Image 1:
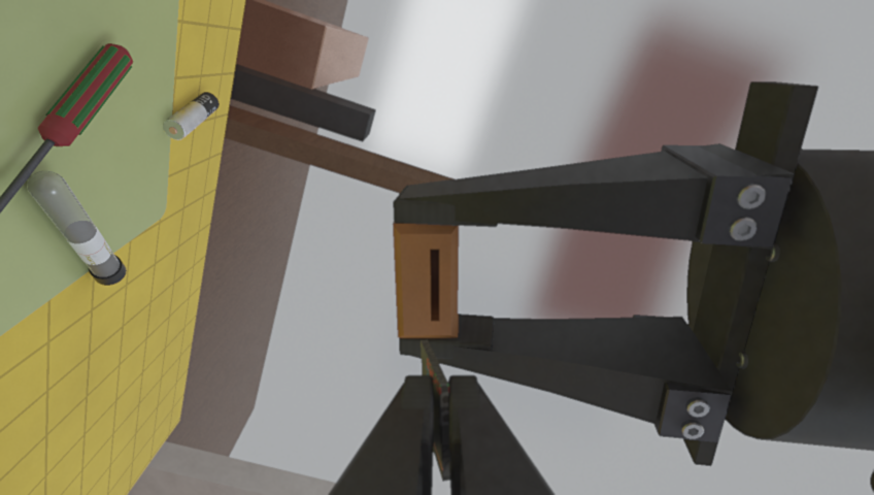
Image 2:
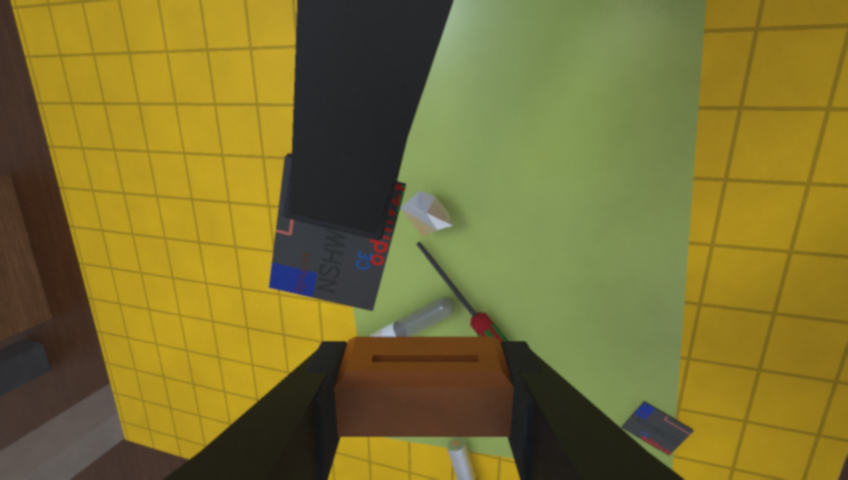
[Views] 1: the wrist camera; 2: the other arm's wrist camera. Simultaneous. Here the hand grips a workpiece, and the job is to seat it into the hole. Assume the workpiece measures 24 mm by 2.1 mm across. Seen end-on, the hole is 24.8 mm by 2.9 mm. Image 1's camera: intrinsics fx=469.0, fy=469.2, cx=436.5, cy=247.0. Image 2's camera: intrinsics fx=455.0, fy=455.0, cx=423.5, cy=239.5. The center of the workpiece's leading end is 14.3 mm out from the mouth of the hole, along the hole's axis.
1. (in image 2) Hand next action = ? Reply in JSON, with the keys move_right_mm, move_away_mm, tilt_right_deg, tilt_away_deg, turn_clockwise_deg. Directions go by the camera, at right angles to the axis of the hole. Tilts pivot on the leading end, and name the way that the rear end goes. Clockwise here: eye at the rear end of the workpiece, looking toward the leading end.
{"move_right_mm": 23.1, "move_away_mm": -5.8, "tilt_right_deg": -13, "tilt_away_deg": 12, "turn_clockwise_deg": 0}
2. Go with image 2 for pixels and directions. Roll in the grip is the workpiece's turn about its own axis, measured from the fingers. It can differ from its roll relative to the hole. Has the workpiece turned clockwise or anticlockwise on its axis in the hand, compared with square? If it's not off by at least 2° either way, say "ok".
ok
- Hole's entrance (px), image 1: [434, 286]
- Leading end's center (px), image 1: [425, 379]
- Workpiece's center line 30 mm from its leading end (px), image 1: [444, 428]
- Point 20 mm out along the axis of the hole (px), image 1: [434, 319]
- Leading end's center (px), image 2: [322, 297]
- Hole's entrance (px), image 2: [425, 358]
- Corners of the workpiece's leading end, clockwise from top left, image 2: [271, 283], [373, 306], [372, 311], [268, 288]
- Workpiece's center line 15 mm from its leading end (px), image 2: [332, 242]
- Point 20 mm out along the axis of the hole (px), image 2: [425, 279]
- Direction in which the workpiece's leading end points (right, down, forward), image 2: [-0.26, 0.85, 0.47]
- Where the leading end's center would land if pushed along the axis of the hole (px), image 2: [326, 351]
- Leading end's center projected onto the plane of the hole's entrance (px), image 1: [426, 351]
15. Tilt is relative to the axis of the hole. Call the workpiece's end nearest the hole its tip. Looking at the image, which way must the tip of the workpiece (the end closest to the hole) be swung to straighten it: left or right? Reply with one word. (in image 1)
right
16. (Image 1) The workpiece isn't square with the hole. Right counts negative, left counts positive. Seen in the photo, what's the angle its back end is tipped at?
-10°
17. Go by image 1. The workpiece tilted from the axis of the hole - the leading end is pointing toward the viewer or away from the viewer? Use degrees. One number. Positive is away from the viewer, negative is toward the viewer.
16
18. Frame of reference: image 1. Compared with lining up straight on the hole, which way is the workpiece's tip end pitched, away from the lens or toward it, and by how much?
Away from the lens, 16°
